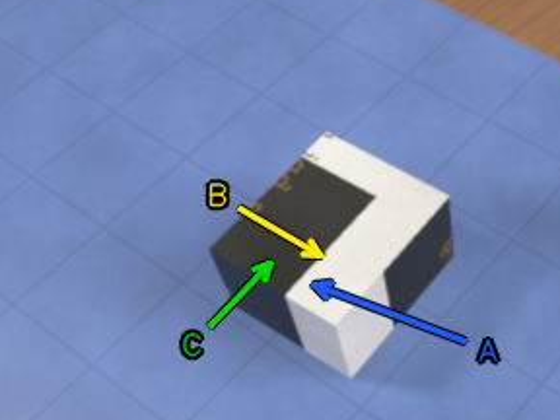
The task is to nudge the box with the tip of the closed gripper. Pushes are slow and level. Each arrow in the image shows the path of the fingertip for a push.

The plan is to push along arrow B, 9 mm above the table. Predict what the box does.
It slides along with almost no turn.
